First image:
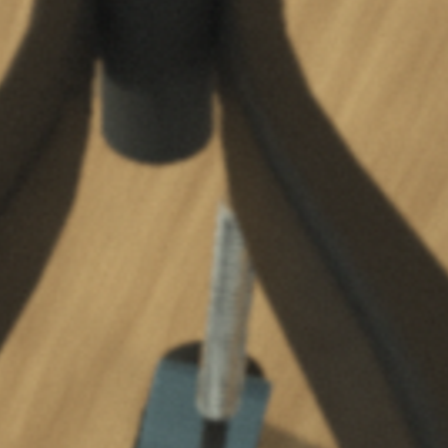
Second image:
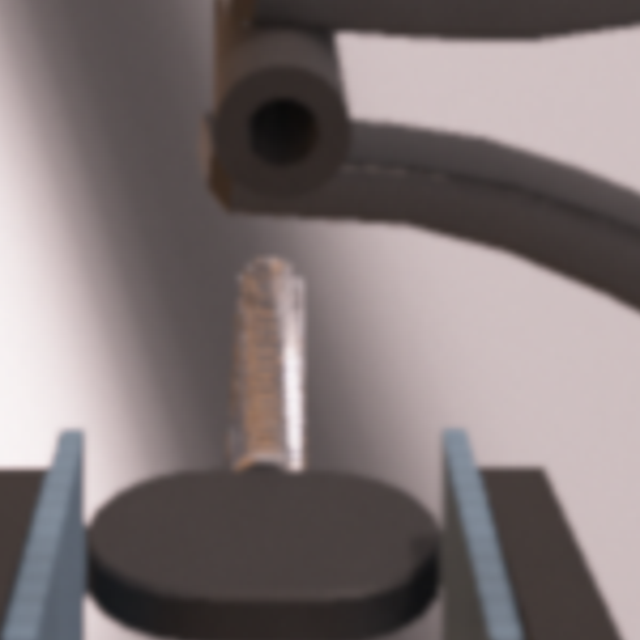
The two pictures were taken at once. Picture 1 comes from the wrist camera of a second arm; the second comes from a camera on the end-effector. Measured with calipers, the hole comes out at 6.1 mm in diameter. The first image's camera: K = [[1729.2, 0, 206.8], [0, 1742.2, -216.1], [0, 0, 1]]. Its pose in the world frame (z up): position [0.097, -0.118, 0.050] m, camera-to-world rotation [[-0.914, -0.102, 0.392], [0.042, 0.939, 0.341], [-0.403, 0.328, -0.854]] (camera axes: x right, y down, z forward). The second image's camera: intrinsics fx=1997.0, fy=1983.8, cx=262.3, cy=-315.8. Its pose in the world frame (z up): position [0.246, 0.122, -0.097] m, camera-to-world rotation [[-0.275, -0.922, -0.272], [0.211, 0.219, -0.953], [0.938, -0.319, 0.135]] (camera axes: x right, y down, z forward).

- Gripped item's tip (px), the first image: [242, 201]
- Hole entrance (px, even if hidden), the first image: [157, 124]
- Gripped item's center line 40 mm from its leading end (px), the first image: [214, 440]
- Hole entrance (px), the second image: [282, 132]
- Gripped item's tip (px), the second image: [271, 286]
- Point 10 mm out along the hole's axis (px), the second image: [286, 178]
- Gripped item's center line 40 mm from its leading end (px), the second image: [262, 549]
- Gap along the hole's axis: 10 mm
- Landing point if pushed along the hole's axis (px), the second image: [268, 232]
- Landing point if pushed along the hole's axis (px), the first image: [245, 125]

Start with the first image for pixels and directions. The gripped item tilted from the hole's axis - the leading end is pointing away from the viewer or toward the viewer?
Toward

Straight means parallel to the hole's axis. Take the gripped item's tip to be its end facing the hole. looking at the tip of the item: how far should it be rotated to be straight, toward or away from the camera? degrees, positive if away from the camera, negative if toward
+2.4°

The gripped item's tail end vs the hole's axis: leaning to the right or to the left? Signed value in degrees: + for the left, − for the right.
2.8

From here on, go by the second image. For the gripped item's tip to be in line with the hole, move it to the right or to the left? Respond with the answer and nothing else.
Right
